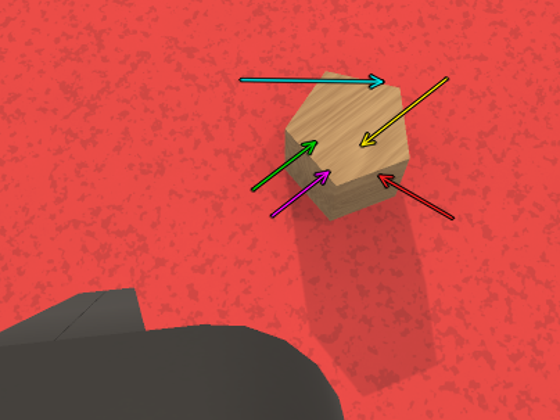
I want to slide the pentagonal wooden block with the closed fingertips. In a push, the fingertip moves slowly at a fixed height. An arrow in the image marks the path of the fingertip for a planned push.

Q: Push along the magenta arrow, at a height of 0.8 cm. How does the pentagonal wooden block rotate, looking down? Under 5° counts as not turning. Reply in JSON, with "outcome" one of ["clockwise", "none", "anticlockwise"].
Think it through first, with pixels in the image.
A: The push goes from (272, 216) to (328, 172).
In the image, it goes mostly right.
The center of mass is at (347, 146). Projected to the push's height, it's at (345, 158).
The push's line passes through the center of mass.
Pushing right, through the center of mass, slides it with almost no turn.
Answer: {"outcome": "none"}
